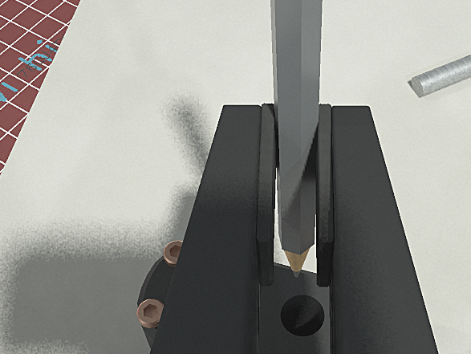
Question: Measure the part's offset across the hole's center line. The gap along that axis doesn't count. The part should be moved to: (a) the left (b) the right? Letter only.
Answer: b
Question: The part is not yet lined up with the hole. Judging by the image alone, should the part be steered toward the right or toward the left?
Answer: Toward the right
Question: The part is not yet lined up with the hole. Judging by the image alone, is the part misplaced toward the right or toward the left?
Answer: Toward the left
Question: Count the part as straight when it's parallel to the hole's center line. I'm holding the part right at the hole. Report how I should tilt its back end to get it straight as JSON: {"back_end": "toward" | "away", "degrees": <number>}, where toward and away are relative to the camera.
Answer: {"back_end": "toward", "degrees": 2}
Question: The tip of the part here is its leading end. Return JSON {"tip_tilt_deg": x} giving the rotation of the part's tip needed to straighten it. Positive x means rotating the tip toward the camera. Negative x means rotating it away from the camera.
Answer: {"tip_tilt_deg": -2}
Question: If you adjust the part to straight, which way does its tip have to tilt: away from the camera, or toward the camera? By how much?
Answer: Away from the camera, 2 degrees
